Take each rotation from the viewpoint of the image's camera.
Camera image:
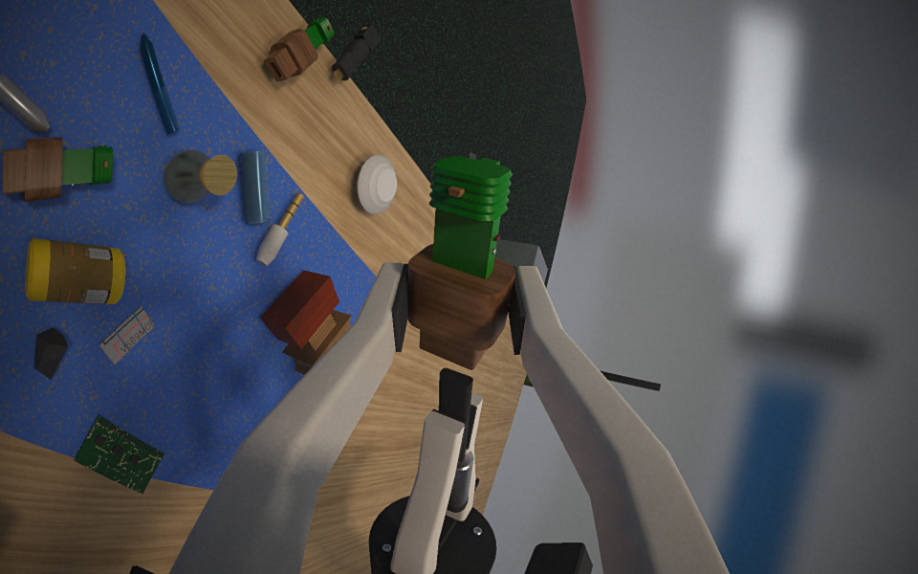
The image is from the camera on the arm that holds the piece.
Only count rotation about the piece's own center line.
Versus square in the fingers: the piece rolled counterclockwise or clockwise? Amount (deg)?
26° clockwise
